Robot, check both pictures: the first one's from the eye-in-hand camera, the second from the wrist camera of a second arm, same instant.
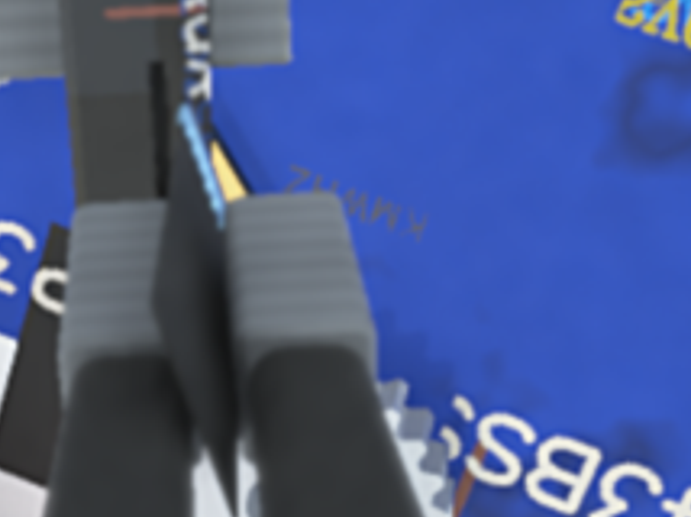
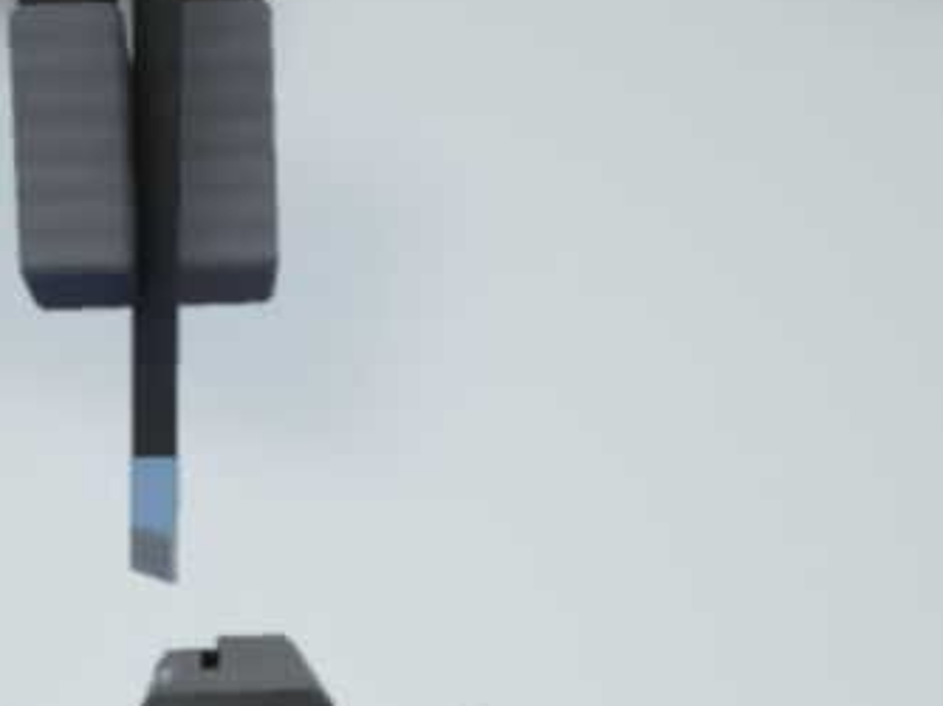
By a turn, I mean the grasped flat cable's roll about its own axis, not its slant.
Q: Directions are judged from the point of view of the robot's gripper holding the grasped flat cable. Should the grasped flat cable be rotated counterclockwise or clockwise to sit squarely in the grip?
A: Clockwise

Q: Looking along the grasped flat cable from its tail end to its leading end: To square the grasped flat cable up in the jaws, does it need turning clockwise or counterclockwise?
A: Clockwise

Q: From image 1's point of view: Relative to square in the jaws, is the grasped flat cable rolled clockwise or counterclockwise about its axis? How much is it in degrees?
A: 17° counterclockwise

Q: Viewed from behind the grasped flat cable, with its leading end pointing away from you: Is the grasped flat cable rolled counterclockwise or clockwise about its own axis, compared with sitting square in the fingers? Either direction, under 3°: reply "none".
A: Counterclockwise
